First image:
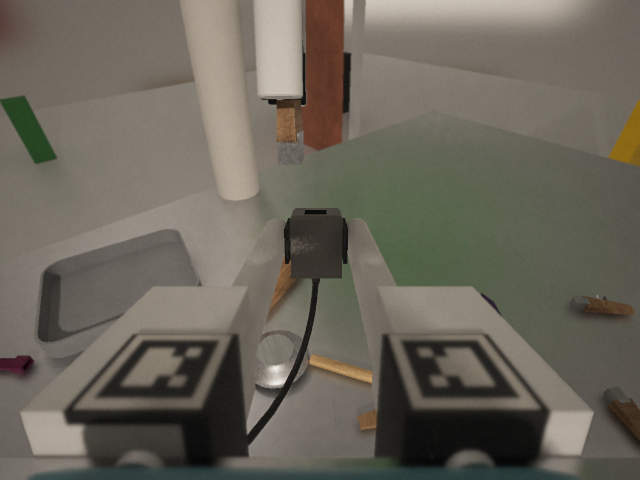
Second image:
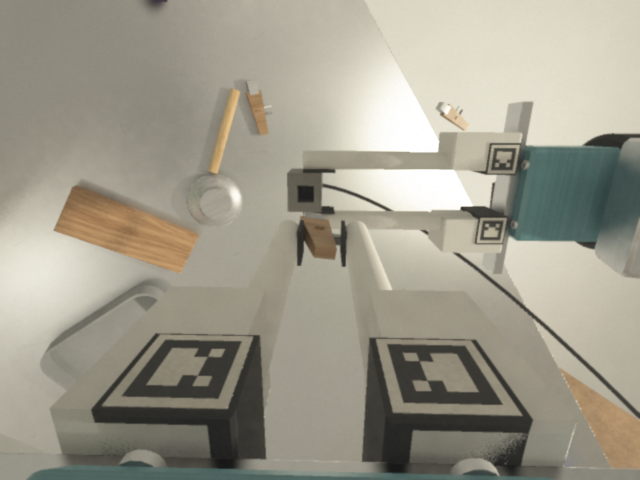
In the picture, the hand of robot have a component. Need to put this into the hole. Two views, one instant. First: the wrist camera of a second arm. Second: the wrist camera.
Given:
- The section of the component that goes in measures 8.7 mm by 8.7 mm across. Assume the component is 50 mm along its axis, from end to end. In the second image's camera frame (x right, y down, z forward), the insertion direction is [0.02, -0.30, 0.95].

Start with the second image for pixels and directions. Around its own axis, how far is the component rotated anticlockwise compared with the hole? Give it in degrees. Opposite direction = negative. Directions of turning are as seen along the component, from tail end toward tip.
-9
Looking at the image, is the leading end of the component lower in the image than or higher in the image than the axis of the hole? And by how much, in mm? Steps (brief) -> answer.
Tip at (311, 220), hole at (305, 194)
Gap along the axis ≈ 21.6 mm
Pushed straight in, it lands at (313, 211)
Its miss has a component of 16.9 px toward the bottom of the picture
Scale that way ≈ 1.73 px/mm
Offset = 16.9 / 1.73 = 9.8 mm
Final answer: lower, 9.8 mm
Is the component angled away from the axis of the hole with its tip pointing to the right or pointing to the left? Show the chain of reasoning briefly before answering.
Tip at (311, 220)
30 mm back along its center line: (318, 237)
If it were straight, that would be at (308, 237)
The difference has a component of 10.6 px to the right
At about 2.31 px/mm, that's 10.6 / 2.31 = 4.6 mm
Its tail end leans asin(4.6 / 30) = 9° that way, so its tip points to the left
Final answer: left
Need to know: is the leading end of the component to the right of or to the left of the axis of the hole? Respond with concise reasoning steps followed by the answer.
Tip at (311, 220), hole at (305, 194)
Gap along the axis ≈ 21.6 mm
Pushed straight in, it lands at (313, 211)
Its miss has a component of 7.3 px to the right
Scale that way ≈ 1.75 px/mm
Offset = 7.3 / 1.75 = 4.2 mm
Final answer: right
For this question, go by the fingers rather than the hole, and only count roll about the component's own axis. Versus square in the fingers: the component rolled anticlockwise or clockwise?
clockwise
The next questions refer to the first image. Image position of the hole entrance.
(315, 211)
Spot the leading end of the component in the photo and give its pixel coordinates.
(291, 162)
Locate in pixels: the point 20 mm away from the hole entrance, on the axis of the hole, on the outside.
(315, 165)
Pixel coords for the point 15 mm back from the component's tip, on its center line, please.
(290, 123)
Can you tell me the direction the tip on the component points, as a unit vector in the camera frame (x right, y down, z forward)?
[0.00, 0.90, 0.43]
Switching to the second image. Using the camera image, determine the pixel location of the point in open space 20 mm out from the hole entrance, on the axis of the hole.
(303, 201)
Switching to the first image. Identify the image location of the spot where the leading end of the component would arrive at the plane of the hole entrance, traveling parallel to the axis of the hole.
(292, 214)
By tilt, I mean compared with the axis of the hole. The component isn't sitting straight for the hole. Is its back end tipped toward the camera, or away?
Toward
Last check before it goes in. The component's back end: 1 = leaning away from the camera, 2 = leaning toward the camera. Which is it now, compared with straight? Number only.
2
